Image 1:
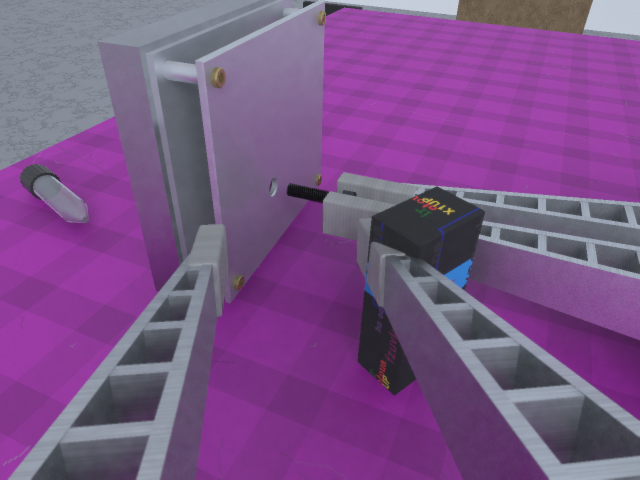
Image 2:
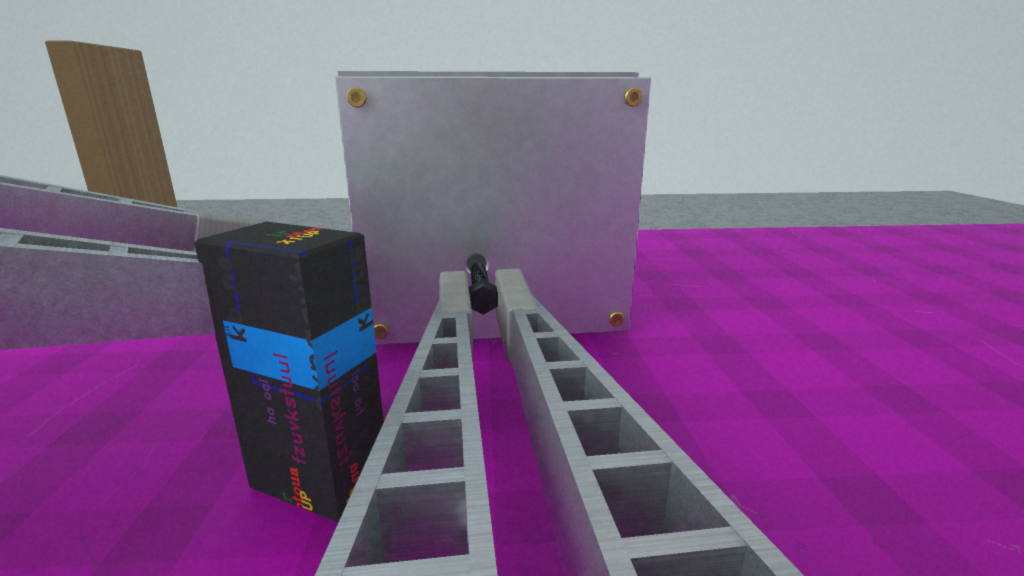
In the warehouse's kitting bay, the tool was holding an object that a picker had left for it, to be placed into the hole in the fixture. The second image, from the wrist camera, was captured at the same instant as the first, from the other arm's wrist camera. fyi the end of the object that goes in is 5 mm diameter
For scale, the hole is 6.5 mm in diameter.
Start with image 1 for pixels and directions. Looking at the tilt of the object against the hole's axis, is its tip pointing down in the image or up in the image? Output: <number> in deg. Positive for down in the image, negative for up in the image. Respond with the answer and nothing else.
0

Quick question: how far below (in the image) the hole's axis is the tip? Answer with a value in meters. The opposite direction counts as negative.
-0.0002

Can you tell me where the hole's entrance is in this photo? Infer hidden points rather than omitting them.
(273, 186)

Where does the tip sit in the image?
(288, 189)

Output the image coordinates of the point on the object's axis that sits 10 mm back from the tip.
(313, 194)

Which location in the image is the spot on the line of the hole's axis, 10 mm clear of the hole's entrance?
(298, 191)

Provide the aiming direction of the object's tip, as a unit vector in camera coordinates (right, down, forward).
[-0.94, -0.22, 0.27]

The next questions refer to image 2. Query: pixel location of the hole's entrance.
(476, 264)

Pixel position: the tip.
(478, 269)

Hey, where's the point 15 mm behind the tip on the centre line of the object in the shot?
(480, 286)

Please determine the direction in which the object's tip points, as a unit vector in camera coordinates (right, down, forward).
[-0.12, -0.35, 0.93]

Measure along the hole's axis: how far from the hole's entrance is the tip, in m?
0.0062 m

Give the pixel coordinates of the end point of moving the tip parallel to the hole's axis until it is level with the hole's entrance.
(476, 263)

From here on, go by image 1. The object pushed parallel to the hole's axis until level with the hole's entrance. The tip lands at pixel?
(273, 186)
